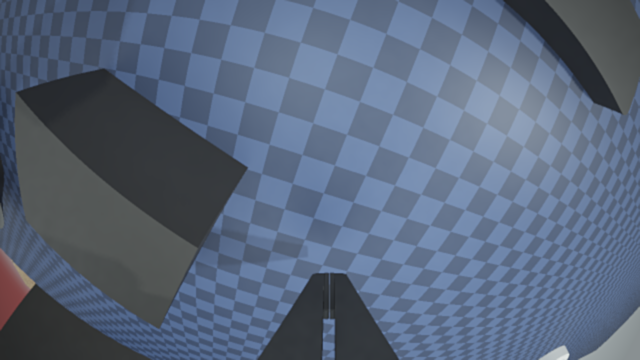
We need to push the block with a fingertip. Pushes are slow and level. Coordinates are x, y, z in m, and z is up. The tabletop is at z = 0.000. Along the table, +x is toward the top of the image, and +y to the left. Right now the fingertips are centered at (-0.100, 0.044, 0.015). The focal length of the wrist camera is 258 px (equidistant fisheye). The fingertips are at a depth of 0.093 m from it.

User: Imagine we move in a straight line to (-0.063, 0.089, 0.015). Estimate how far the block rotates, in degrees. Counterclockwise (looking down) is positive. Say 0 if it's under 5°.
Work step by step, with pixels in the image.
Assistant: The push goes from (329, 277) to (193, 189).
In the image, it goes mostly left.
The center of mass is at (114, 197). Projected to the push's height, it's at (125, 188).
The push's line passes above the center of mass.
Pushing left, above the center of mass, turns it counterclockwise.
Answer: 16
